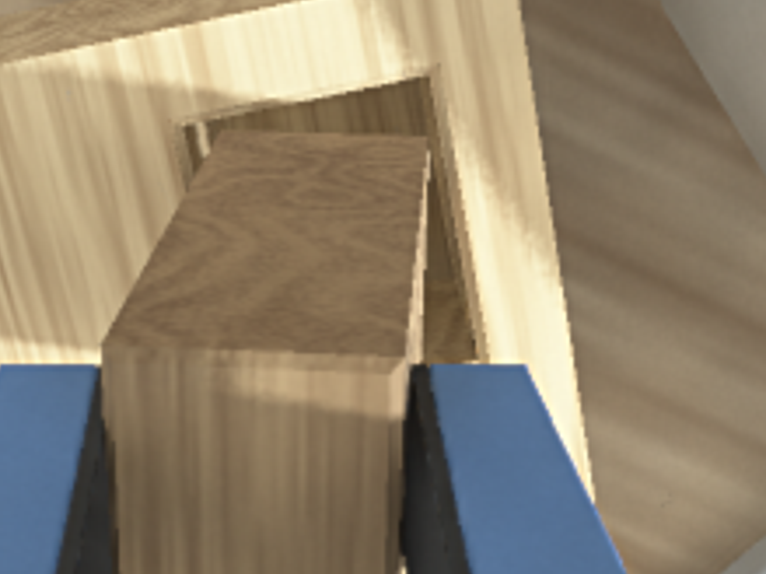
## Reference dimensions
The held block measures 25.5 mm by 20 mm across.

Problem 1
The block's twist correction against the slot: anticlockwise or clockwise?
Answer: The twist correction is anticlockwise.
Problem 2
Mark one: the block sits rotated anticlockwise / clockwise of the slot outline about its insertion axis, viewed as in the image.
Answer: clockwise
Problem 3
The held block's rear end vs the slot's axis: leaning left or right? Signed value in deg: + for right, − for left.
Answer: -6.0
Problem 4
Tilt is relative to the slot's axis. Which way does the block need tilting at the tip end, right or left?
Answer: Left
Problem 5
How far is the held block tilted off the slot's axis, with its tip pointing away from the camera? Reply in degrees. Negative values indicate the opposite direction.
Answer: -1.1
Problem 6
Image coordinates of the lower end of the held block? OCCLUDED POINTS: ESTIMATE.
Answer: (323, 257)
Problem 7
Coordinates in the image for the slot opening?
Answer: (334, 249)
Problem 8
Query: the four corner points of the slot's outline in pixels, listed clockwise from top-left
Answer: (182, 128), (429, 77), (479, 363), (246, 408)
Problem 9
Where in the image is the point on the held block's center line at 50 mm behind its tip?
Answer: (265, 475)
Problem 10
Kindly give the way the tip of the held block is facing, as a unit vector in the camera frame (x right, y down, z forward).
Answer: [0.12, -0.40, 0.91]
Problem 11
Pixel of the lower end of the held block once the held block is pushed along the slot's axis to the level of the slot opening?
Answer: (322, 250)
